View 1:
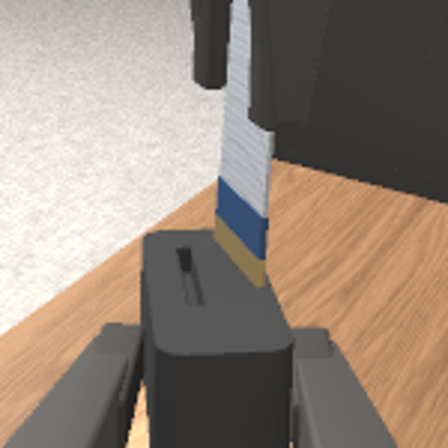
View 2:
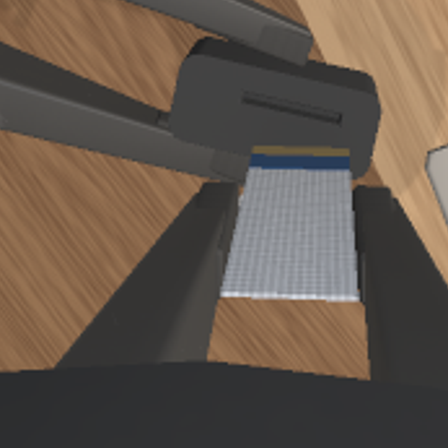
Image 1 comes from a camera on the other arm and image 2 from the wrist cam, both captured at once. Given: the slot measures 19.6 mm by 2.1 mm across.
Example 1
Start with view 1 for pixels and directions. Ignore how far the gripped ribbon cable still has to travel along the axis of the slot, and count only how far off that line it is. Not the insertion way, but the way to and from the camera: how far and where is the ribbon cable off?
5 mm too far from the camera
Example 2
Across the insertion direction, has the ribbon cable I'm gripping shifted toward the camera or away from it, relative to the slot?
It has shifted away from the camera.
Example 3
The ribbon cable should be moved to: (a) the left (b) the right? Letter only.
a
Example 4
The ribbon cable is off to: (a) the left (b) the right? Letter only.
b
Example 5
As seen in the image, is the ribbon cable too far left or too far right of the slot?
Too far right
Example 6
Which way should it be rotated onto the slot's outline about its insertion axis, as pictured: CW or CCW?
CW
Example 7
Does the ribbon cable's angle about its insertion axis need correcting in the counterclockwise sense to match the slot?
No.
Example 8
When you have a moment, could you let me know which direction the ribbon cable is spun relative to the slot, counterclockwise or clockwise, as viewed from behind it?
Counterclockwise
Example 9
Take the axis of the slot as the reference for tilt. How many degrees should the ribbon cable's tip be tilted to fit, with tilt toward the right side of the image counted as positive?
3°
